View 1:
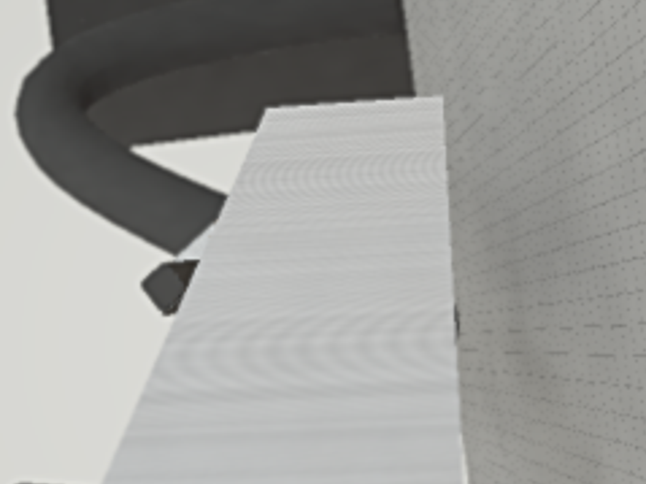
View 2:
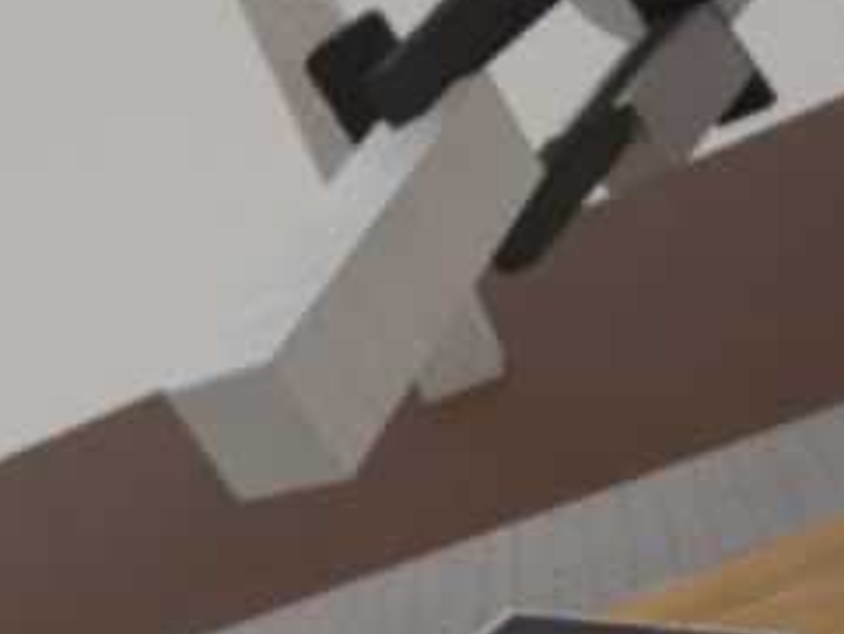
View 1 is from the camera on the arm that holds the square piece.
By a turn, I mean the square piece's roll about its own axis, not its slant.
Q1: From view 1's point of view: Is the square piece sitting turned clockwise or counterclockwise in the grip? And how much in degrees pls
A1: Counterclockwise, 8 degrees
